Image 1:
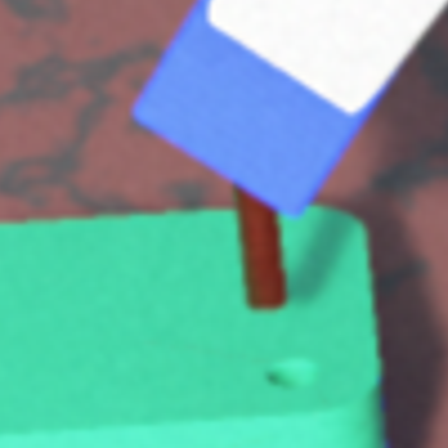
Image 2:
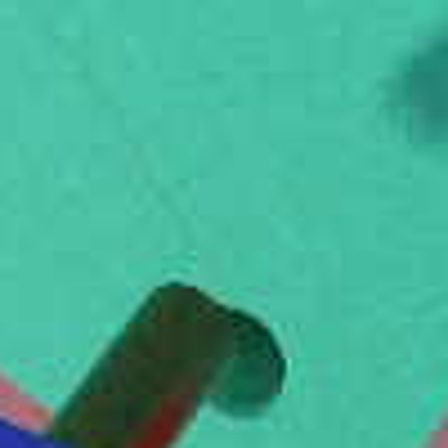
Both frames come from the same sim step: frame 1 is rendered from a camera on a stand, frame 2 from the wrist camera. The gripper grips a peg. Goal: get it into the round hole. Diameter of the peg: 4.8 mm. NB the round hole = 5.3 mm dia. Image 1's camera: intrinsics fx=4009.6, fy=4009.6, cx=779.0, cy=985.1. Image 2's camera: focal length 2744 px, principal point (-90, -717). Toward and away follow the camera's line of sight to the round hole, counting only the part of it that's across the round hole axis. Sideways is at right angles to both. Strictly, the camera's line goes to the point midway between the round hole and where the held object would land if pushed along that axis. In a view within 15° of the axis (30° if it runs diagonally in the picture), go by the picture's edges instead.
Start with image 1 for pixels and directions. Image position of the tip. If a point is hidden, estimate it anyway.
(266, 301)
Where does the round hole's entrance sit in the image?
(293, 373)
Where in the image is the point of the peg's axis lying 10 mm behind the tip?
(258, 219)
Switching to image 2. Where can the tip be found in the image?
(187, 331)
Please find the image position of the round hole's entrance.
(231, 360)
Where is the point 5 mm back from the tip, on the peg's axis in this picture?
(144, 390)
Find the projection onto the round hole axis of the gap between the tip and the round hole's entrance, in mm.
6.5
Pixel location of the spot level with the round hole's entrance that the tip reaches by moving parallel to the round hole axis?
(237, 262)
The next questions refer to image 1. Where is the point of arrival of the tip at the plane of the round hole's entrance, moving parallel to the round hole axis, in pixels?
(271, 354)
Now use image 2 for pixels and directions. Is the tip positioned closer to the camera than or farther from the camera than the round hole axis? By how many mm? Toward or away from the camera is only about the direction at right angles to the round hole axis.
4.8 mm closer
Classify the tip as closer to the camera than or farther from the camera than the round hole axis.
closer
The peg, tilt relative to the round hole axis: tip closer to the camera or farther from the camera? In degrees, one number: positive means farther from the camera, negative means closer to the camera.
-1
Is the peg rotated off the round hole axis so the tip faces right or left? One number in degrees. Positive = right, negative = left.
0
